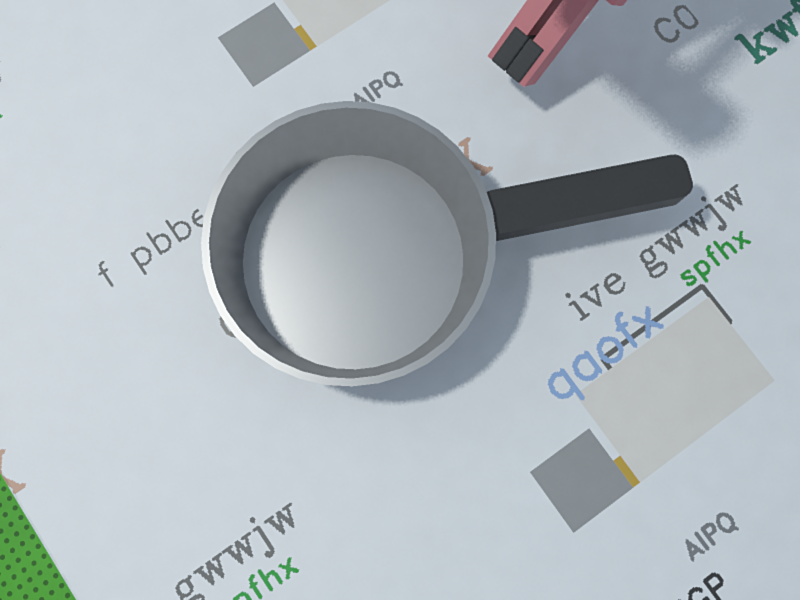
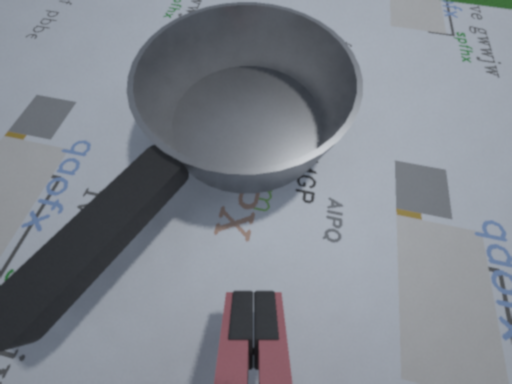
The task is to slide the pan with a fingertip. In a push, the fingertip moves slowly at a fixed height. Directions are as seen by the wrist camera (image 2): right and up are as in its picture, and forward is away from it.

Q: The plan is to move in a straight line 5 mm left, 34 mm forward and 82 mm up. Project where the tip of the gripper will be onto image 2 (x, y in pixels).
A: (246, 147)

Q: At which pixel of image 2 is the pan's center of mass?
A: (241, 113)

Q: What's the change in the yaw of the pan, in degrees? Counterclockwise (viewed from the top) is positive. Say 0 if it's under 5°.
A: 0

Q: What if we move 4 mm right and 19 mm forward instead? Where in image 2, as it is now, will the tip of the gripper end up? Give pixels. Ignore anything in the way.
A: (262, 288)

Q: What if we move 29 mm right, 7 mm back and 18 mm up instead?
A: (320, 273)

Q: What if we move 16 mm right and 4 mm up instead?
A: (288, 297)
